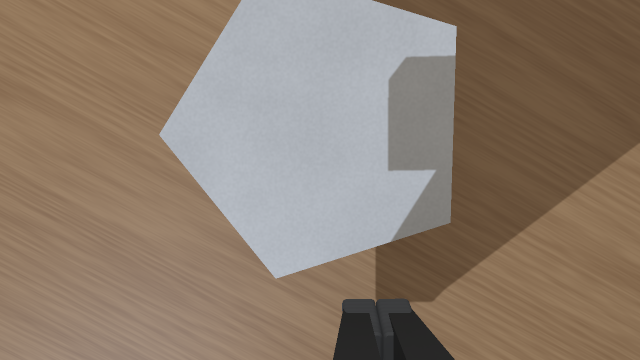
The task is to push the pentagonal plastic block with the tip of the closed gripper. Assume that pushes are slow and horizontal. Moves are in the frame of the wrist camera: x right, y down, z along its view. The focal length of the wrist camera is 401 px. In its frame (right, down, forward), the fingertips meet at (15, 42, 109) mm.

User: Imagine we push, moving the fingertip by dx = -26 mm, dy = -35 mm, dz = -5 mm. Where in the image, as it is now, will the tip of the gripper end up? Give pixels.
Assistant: (276, 207)

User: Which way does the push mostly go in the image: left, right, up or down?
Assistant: up

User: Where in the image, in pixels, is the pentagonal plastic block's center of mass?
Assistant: (321, 128)

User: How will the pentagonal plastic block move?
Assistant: It slides, and turns clockwise by about 30° (seen from above).

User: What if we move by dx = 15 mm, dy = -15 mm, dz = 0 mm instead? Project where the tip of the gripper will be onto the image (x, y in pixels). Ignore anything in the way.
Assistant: (432, 278)

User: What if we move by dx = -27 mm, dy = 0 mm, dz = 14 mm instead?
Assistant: (280, 316)
